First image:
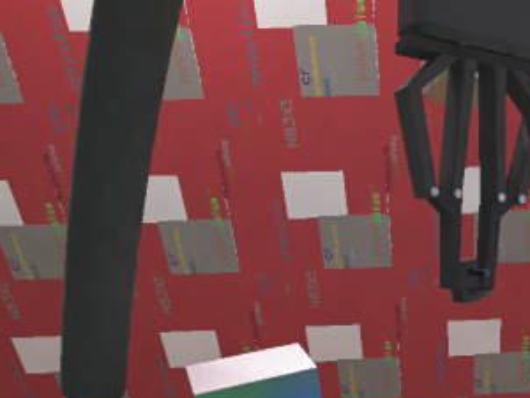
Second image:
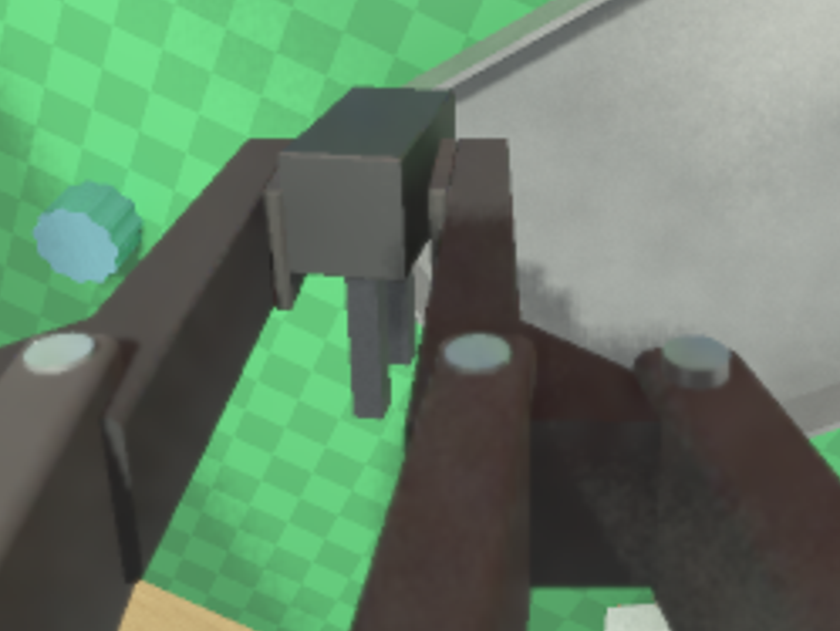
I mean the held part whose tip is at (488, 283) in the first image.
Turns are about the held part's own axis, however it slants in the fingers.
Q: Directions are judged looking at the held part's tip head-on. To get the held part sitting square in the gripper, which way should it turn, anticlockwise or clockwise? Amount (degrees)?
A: 9° clockwise

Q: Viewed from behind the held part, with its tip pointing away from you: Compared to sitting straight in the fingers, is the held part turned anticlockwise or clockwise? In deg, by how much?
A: 9° clockwise

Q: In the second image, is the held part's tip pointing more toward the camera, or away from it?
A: away
